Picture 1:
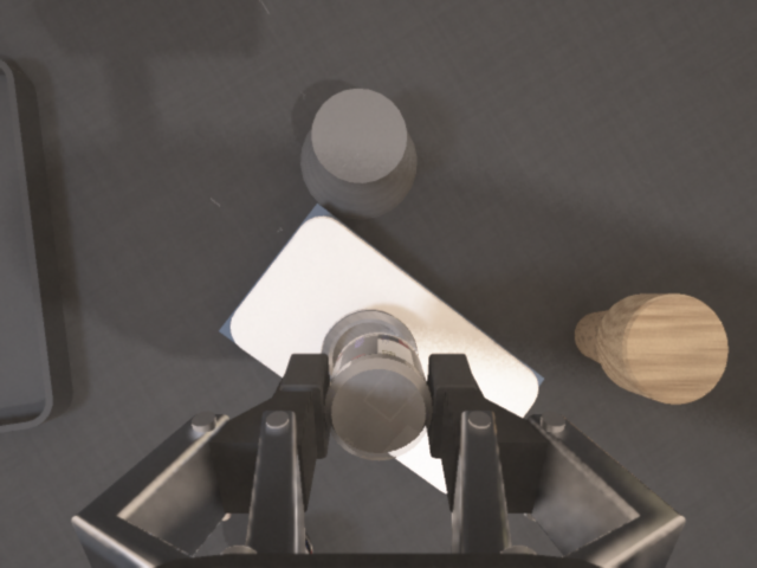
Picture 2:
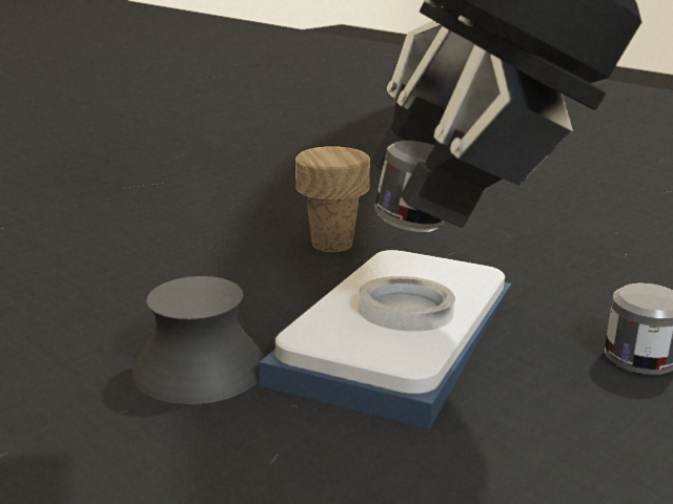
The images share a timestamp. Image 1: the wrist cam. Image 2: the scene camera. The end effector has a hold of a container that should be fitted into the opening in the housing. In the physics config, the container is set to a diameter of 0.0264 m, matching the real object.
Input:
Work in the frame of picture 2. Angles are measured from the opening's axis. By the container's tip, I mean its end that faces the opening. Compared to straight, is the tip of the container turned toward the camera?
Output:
No

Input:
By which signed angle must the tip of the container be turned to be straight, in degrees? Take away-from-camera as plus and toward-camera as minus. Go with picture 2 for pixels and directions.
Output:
-3°

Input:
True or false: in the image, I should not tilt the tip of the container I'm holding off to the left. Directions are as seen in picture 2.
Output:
True

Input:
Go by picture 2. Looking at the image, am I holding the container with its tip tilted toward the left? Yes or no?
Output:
Yes

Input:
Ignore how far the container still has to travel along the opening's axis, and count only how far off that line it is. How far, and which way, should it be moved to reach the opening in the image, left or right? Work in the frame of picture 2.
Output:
1.7 mm right

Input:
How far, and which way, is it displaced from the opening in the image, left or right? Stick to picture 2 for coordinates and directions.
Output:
1.7 mm left

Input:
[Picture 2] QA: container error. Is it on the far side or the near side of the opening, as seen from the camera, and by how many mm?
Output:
Near side, 0.7 mm

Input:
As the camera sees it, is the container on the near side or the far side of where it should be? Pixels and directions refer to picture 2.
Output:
the near side

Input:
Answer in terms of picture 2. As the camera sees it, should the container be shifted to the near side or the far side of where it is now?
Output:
the far side
